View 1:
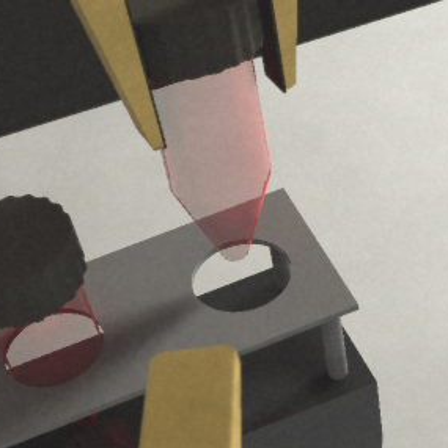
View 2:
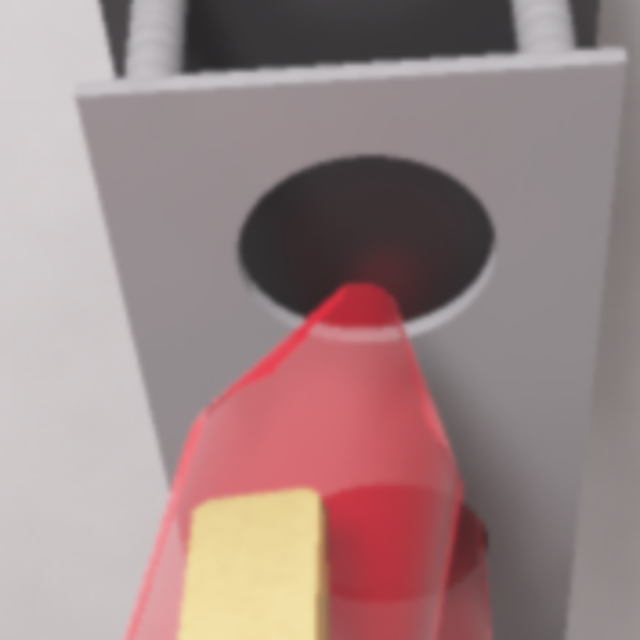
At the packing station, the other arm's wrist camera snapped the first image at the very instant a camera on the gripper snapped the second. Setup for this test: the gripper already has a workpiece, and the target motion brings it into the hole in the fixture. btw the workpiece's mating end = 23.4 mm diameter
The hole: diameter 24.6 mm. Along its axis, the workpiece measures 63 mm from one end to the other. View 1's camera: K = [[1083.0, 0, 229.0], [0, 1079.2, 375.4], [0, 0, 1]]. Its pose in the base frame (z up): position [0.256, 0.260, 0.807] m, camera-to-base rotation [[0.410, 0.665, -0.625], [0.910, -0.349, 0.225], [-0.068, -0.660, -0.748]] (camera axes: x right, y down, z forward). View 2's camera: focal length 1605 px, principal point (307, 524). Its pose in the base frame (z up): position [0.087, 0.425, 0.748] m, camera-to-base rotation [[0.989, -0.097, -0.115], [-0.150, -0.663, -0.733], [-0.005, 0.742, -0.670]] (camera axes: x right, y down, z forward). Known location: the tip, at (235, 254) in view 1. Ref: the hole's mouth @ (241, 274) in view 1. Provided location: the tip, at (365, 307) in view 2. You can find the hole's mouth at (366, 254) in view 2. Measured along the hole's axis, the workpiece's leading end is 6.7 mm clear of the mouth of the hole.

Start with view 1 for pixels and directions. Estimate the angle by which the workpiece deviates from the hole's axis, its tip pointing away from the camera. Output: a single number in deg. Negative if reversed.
-12

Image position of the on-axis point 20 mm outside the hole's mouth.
(227, 213)

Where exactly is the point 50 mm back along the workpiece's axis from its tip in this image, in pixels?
(195, 54)

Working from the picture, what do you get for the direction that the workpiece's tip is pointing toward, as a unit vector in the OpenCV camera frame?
[0.17, 0.77, 0.62]

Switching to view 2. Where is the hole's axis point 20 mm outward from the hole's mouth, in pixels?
(372, 416)

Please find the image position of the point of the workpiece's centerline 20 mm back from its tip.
(325, 467)

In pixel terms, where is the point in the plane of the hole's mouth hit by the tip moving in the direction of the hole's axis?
(363, 256)

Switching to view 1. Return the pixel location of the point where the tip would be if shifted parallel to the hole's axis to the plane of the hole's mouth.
(240, 274)
